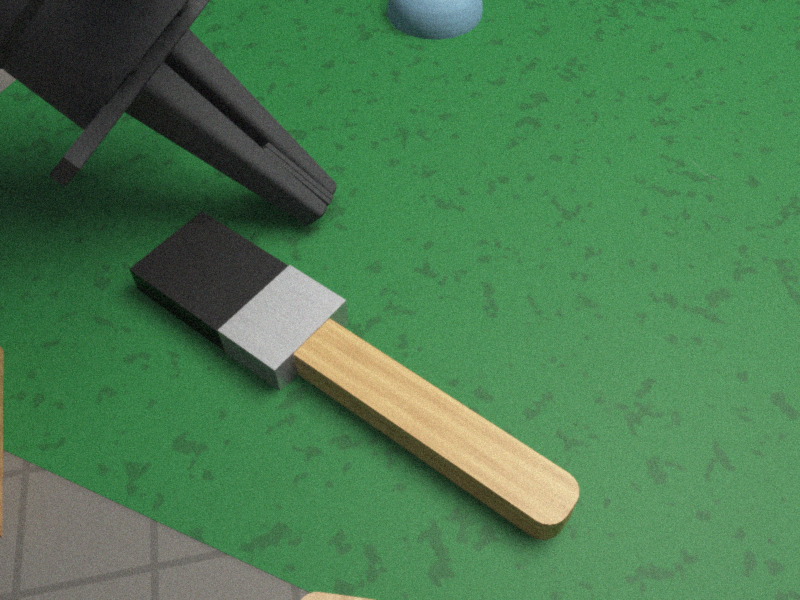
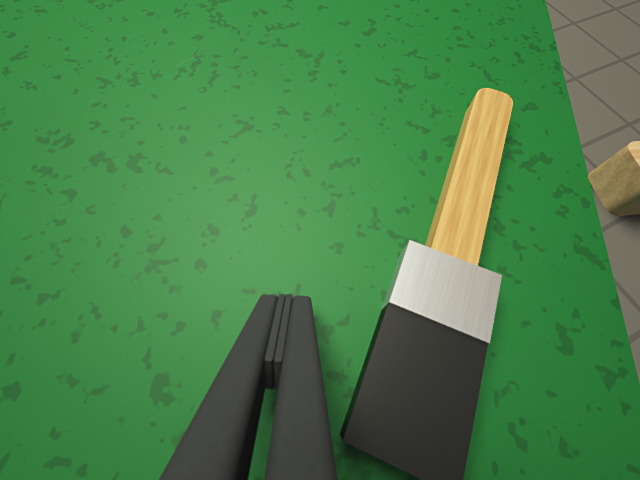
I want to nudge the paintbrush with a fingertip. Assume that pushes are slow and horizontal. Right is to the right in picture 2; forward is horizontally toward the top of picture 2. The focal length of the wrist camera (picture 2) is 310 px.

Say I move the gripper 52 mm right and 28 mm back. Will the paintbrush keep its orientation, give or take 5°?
No
